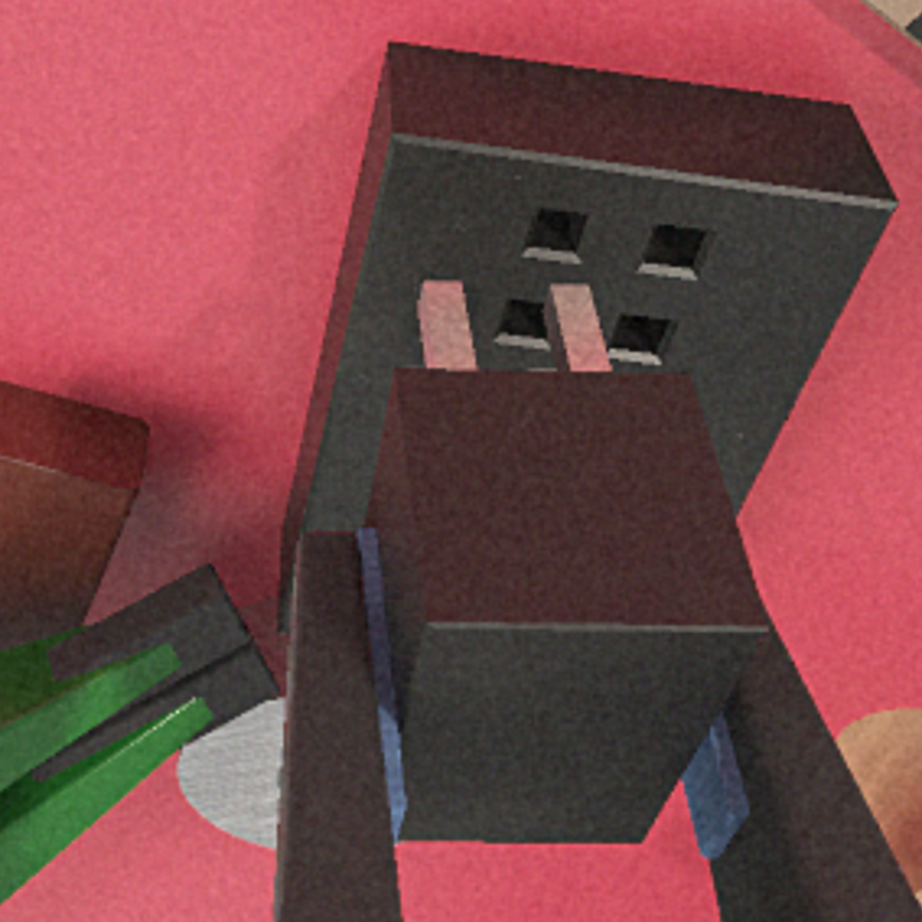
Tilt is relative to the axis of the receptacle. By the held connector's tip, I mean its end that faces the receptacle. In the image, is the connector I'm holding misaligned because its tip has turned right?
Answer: No

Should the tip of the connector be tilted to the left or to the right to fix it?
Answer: The tip should be tilted to the right.

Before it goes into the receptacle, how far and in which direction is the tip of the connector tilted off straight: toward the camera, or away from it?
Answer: 7.3° toward the camera

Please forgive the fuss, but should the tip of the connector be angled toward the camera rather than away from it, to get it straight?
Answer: No

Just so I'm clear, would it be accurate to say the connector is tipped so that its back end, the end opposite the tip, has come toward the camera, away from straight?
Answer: No

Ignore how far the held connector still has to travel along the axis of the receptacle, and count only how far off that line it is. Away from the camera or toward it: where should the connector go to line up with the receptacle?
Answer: Away from it

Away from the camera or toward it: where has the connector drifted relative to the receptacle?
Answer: Toward it

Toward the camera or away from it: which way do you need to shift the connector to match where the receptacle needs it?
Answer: Away

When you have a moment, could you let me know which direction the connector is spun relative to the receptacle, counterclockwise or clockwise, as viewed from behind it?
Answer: Counterclockwise

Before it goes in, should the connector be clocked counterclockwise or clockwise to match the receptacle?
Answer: clockwise

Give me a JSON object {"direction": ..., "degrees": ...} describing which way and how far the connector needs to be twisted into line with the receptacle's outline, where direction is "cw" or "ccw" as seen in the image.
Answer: {"direction": "cw", "degrees": 4.1}

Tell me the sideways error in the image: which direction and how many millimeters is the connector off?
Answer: Left, 11.1 mm

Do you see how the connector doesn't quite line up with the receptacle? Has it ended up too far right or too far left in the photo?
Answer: It's ended up too far left.

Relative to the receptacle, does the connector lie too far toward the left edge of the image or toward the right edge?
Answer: It lies too far toward the left edge.
